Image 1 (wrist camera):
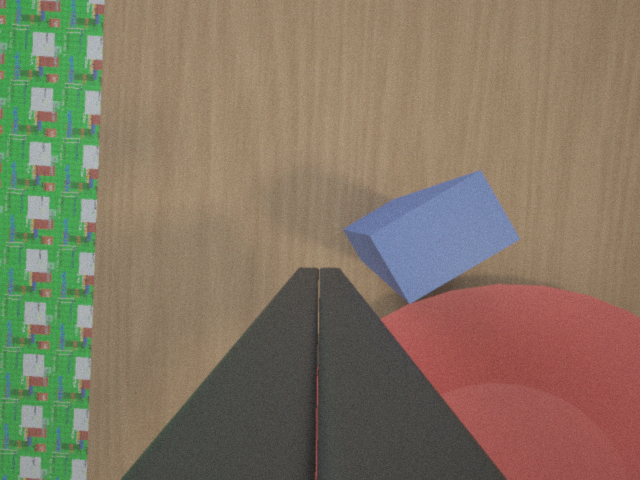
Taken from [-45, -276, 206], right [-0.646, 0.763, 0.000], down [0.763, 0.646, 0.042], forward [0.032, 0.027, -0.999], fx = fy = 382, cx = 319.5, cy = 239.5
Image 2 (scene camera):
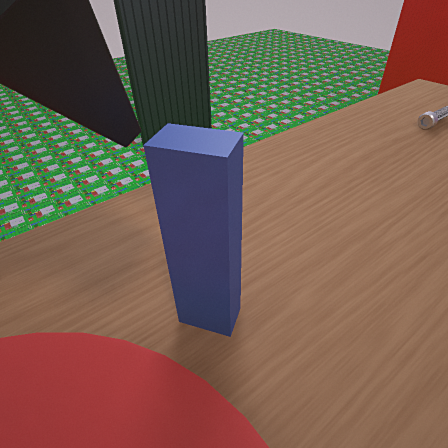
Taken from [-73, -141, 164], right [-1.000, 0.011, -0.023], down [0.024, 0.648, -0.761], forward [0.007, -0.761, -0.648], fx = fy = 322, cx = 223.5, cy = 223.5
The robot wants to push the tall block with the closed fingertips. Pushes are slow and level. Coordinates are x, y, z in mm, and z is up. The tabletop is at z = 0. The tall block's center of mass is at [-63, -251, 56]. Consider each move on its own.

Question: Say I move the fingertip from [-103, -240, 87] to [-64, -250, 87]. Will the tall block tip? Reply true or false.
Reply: true

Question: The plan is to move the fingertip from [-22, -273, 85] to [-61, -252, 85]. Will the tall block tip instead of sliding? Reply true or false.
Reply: true
